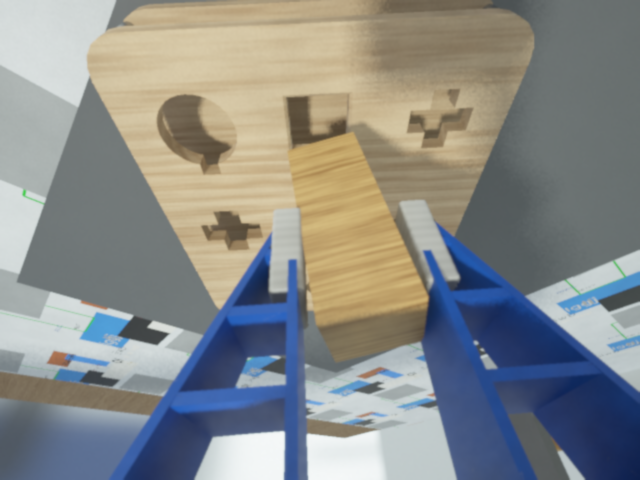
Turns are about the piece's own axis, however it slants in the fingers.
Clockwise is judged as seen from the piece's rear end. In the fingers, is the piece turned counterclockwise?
yes

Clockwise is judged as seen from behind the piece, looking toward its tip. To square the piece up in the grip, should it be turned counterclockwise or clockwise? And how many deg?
clockwise, 10°

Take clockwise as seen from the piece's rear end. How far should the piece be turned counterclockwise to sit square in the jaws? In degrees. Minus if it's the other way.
-10

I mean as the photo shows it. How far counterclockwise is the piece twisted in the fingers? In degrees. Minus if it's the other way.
10
